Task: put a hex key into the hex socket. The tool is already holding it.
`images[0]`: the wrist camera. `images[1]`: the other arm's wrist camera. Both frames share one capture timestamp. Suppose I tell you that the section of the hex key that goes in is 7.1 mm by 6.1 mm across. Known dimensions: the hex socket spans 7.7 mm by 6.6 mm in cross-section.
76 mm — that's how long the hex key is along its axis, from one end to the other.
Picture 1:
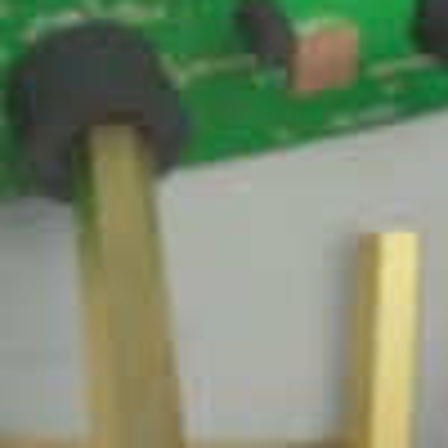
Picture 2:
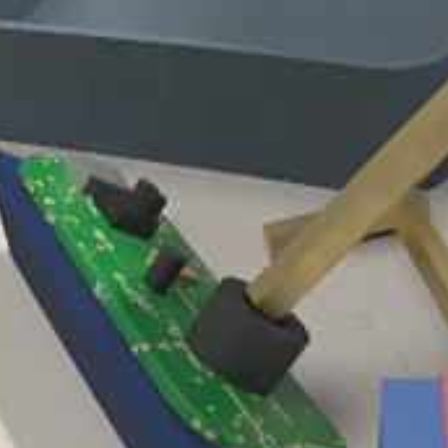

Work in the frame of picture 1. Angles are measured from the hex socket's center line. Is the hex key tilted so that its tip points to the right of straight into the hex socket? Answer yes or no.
yes

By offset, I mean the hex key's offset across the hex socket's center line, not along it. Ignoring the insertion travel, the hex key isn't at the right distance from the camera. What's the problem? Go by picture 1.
It's too close to the camera.
